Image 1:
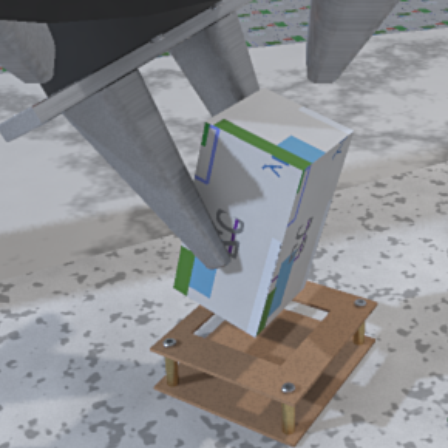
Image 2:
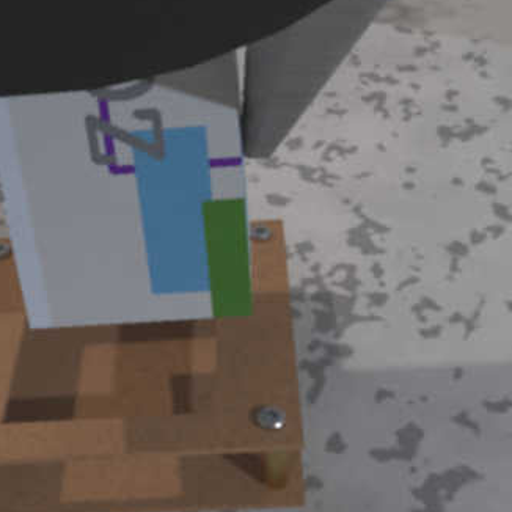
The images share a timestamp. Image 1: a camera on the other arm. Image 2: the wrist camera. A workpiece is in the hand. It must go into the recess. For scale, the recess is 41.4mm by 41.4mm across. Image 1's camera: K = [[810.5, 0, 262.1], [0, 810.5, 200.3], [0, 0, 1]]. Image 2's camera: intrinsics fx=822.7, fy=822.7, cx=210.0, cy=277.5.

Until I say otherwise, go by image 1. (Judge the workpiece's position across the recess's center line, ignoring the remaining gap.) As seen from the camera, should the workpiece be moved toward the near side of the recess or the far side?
far

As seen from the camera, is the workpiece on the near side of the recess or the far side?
near

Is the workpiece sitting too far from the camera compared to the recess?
No

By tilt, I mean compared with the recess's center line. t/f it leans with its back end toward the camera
true

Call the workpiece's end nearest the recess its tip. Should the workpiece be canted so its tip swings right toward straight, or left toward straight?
Right

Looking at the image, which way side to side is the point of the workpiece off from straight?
Left

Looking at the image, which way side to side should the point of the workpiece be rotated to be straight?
Right

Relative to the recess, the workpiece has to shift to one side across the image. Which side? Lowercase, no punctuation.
right

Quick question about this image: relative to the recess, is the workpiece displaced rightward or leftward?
It's displaced leftward.

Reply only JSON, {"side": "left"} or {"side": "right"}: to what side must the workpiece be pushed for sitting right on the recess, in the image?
{"side": "right"}
